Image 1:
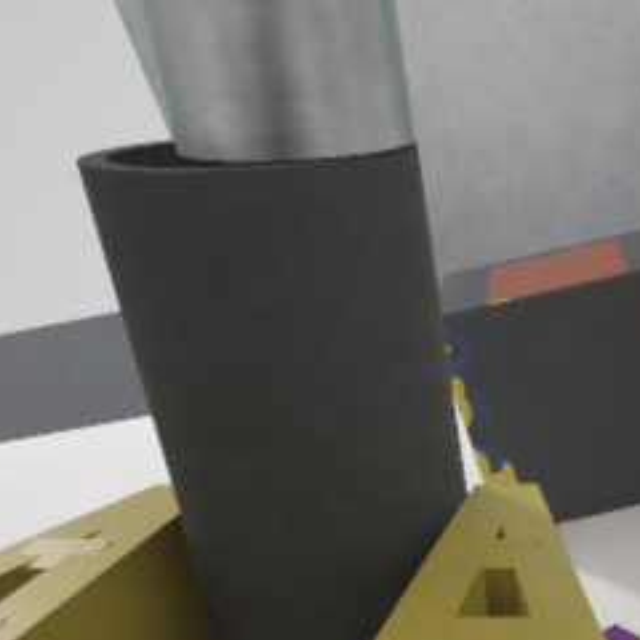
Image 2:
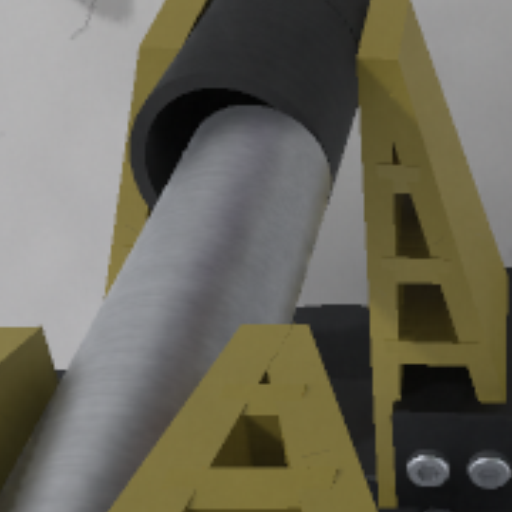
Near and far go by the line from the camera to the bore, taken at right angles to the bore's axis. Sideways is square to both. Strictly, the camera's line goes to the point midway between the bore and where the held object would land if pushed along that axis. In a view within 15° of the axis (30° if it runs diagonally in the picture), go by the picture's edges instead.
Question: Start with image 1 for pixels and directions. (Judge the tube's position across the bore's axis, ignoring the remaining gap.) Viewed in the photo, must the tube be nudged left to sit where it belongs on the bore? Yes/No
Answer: Yes
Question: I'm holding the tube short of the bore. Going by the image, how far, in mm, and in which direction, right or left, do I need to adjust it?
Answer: 2.5 mm, left
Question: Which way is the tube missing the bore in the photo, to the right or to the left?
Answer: It's missing it to the right.
